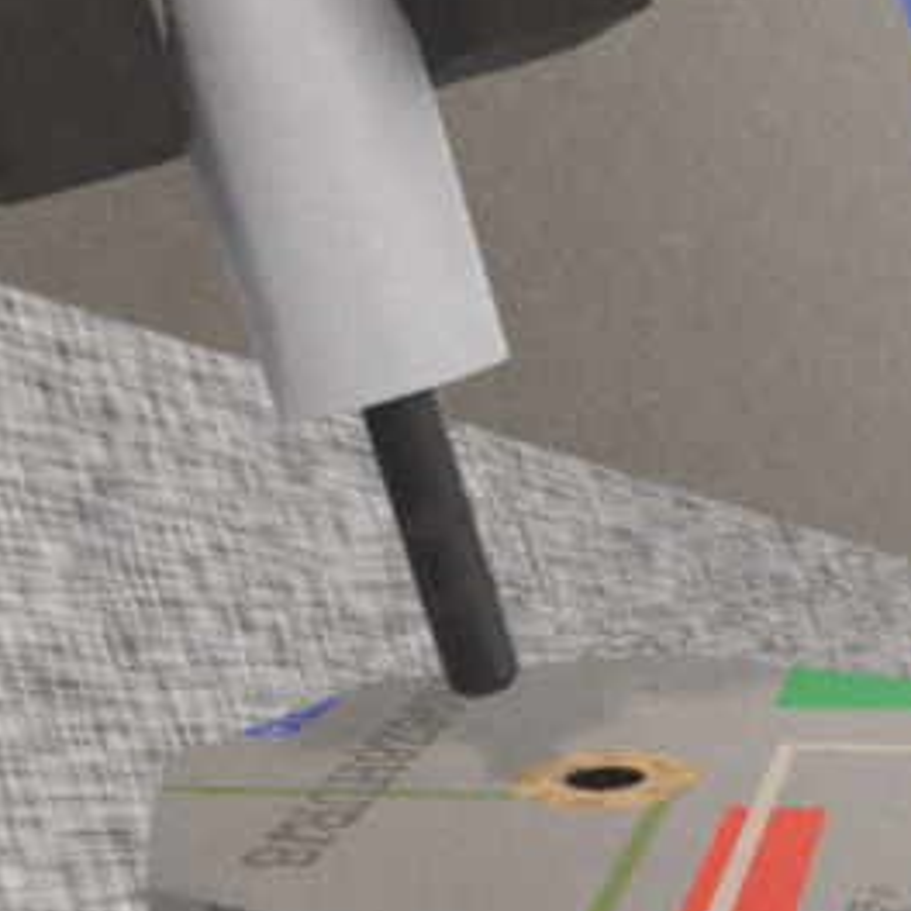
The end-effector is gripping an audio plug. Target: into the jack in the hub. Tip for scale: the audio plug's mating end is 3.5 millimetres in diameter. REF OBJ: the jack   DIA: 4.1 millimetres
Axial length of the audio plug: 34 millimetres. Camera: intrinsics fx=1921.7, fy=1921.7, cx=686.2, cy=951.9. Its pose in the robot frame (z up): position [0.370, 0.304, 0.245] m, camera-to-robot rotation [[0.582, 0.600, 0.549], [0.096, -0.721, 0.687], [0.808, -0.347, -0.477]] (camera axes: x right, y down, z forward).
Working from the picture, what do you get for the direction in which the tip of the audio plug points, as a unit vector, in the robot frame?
[0.89, -0.36, -0.28]

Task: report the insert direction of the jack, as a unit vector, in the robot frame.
[0.79, -0.39, -0.48]

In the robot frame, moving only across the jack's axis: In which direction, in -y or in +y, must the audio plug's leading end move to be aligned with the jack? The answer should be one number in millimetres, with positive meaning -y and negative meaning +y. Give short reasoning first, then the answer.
Move right ≈ 5.2 mm, along [0.57, 0.19, 0.80]
Move away from the camera ≈ 2.0 mm, along [0.22, 0.90, -0.37]
y: 5.2 × 0.19 + 2.0 × 0.9 = 2.8 mm
Answer: -2.8

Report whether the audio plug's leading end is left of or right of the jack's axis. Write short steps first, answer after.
Tip at (488, 689), jack at (605, 779)
Gap along the axis ≈ 5.4 mm
Pushed straight in, it lands at (496, 798)
Its miss has a component of 109.1 px left
Scale that way ≈ 20.79 px/mm
Offset = 109.1 / 20.79 = 5.2 mm
Answer: left

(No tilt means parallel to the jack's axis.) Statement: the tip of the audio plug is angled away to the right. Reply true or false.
true

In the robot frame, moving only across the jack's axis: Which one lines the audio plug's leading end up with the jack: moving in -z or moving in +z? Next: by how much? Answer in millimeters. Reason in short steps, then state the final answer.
Move right ≈ 5.2 mm, along [0.57, 0.19, 0.80]
Move away from the camera ≈ 2.0 mm, along [0.22, 0.90, -0.37]
z: 5.2 × 0.8 + 2.0 × -0.37 = 3.4 mm
Answer: +z, 3.4 mm

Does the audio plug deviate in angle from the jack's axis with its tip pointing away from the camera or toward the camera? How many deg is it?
toward, 1°
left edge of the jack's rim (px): (563, 781)
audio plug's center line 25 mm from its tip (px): (311, 123)
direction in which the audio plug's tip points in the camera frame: [0.26, 0.89, 0.38]
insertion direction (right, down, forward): [0.04, 0.92, 0.39]
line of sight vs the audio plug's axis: 77°
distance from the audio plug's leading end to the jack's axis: 5.6 mm
